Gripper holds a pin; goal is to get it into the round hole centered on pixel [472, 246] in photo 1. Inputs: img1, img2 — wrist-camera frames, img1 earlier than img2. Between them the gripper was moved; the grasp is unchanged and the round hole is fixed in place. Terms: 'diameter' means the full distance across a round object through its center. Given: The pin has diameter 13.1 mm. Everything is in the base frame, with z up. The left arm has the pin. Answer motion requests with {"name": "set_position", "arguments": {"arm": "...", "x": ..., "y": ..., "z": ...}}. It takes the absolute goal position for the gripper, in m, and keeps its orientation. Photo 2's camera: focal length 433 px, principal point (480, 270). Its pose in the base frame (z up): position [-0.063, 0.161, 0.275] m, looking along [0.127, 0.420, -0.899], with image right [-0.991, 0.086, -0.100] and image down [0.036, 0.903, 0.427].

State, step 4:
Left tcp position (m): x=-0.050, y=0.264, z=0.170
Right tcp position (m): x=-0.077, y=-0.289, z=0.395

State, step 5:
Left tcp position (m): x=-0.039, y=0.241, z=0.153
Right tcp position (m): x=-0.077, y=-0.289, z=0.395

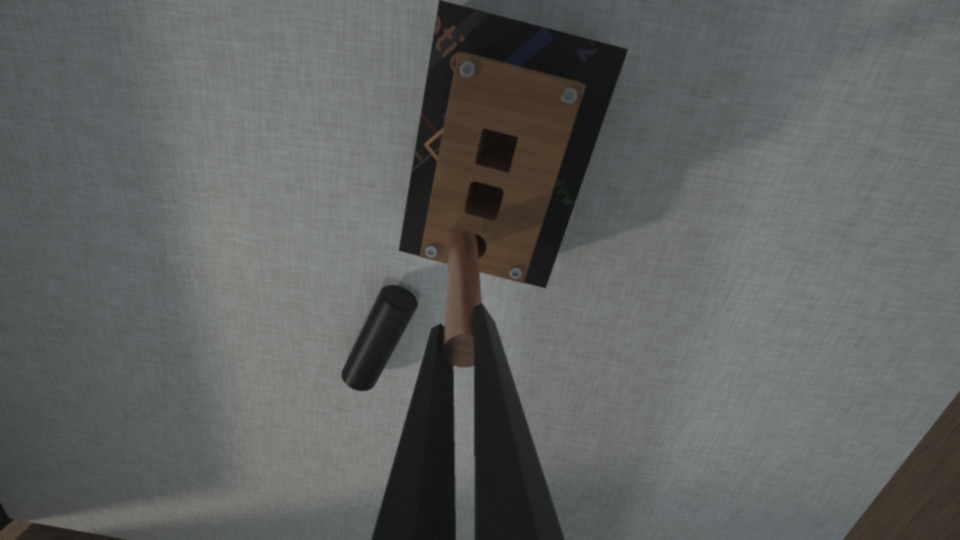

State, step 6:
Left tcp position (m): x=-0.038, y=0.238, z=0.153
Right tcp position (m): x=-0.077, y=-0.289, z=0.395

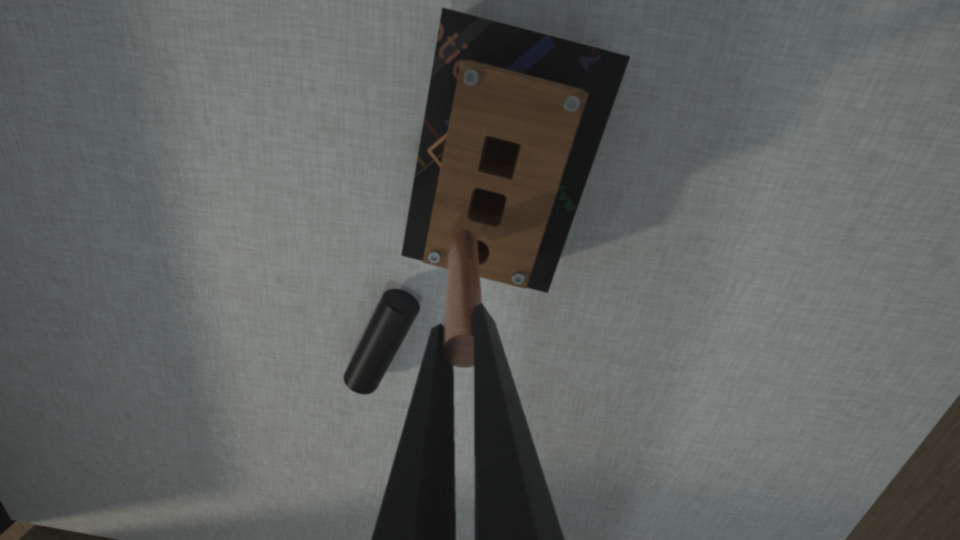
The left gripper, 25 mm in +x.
{"name": "set_position", "arguments": {"arm": "left", "x": -0.013, "y": 0.238, "z": 0.153}}
